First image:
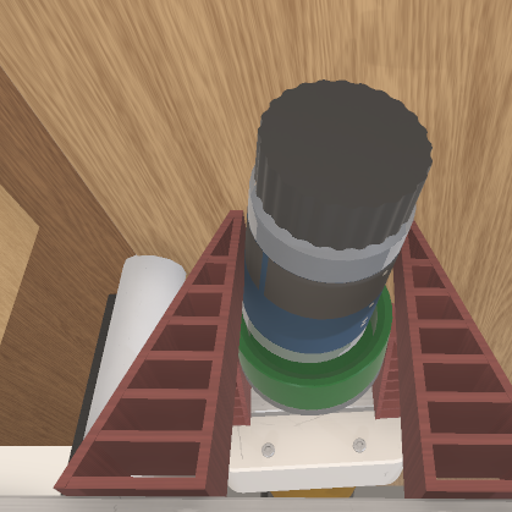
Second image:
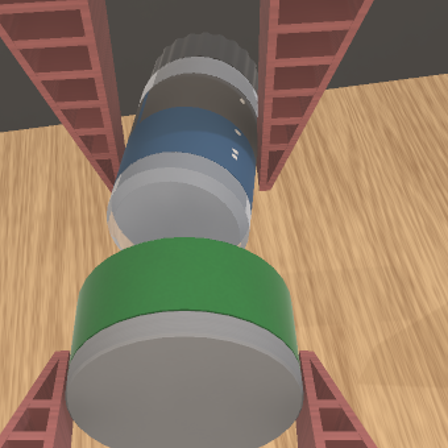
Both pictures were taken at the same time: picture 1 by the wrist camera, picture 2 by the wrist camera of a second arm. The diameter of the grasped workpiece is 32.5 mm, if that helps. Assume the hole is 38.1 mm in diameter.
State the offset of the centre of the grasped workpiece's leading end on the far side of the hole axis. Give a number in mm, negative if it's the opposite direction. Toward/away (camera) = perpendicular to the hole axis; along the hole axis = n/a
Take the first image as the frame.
-8

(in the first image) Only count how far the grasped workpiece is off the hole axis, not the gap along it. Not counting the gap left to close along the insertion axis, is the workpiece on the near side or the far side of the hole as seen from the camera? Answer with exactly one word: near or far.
near

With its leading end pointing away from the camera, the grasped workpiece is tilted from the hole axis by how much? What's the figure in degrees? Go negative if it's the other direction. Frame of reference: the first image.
-1

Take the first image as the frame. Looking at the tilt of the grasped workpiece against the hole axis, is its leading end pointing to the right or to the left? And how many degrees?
left, 7 degrees

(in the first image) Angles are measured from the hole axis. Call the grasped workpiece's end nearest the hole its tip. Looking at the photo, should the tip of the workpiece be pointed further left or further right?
It should be pointed further right.

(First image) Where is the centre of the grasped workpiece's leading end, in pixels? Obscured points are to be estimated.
(305, 306)

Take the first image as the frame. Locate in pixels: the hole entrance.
(311, 308)

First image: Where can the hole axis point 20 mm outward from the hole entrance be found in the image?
(311, 272)

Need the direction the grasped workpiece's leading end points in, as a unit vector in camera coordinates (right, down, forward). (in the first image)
[-0.15, 0.59, 0.79]

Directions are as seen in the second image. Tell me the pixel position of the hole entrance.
(184, 314)

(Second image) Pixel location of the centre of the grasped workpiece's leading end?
(176, 233)

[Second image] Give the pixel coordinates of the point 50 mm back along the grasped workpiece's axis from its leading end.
(201, 109)

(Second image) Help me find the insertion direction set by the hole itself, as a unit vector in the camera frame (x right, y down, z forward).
[0.00, 0.80, -0.59]

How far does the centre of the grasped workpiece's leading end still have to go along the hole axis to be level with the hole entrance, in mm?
17 mm

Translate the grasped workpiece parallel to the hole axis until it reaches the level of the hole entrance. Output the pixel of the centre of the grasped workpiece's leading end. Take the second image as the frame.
(175, 289)

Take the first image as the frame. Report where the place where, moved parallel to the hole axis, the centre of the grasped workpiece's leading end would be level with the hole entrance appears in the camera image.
(306, 334)

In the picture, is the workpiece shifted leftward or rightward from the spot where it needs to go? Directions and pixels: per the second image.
It's shifted leftward.

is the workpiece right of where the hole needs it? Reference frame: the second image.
no
